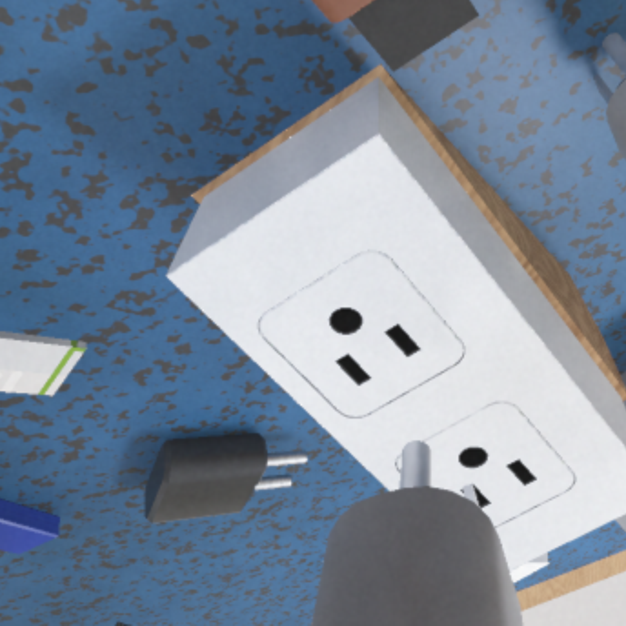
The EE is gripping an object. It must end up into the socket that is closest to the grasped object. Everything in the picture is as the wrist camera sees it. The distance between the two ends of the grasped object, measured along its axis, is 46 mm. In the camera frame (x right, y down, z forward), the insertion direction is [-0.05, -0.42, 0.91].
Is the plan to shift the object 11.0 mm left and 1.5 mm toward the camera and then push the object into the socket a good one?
No. Tilt the object's tail end 4° right and 11° away from the camera, pivoting on its tip. Roll it 19° counterclockwise, as seen from its tail end. Then make that move, and slide it straight in.
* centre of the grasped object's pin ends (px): (426, 481)
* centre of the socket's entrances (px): (363, 339)
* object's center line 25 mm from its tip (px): (424, 614)
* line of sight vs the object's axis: 38°
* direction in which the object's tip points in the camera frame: [0.02, -0.24, 0.97]
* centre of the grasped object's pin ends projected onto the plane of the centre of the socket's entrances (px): (416, 343)
